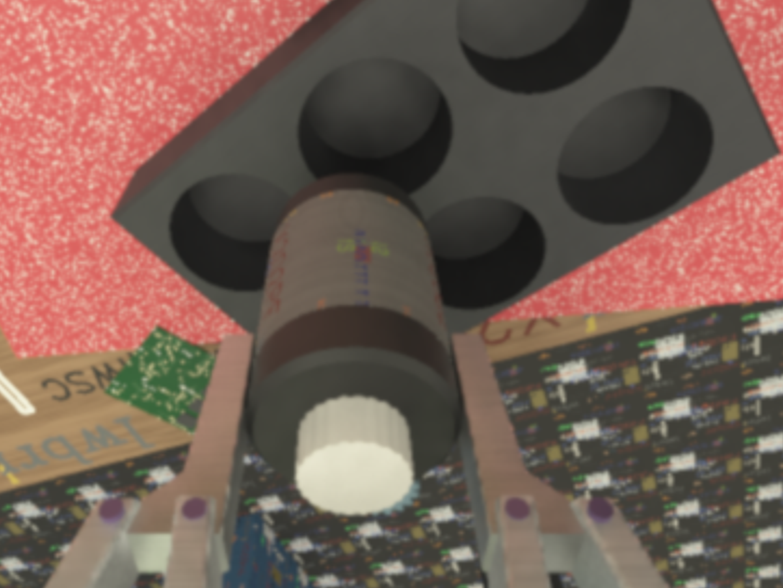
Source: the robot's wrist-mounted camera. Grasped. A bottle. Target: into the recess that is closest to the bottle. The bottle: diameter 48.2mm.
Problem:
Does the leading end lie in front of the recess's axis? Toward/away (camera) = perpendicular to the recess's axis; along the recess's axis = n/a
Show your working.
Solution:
Leading end at (350, 239), recess at (375, 135)
Gap along the axis ≈ 34.0 mm
Pushed straight in, it lands at (349, 187)
Its miss has a component of 50.7 px away from the viewer
Scale that way ≈ 2.62 px/mm
Offset = 50.7 / 2.62 = 19.4 mm
Answer: No
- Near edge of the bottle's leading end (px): (346, 176)
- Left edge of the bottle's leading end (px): (281, 243)
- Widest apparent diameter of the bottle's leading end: 139 px
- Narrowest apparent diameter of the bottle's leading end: 117 px
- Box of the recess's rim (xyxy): [297, 57, 452, 203]
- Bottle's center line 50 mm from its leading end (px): (352, 345)
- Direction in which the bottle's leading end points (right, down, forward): [0.00, -0.60, 0.80]
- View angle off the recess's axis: 24°
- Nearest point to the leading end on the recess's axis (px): (379, 183)
